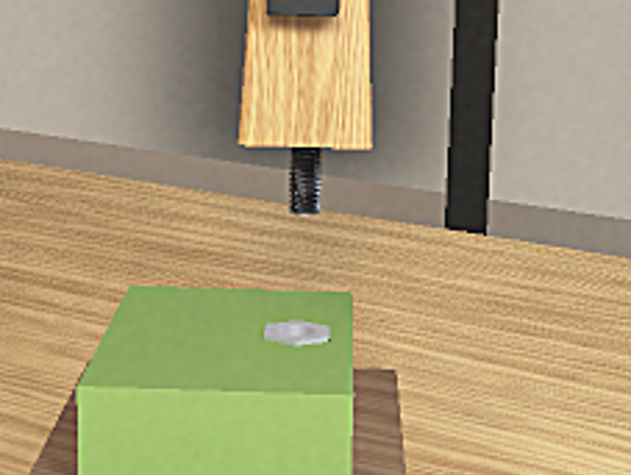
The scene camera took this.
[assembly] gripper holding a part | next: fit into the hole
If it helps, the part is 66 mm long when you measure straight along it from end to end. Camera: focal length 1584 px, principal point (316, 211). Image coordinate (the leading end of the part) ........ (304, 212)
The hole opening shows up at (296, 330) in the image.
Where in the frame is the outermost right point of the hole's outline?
(315, 331)
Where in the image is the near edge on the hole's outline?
(296, 336)
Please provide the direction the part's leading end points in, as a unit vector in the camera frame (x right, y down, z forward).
[-0.03, 0.98, 0.21]
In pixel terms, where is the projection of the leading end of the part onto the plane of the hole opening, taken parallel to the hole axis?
(301, 329)
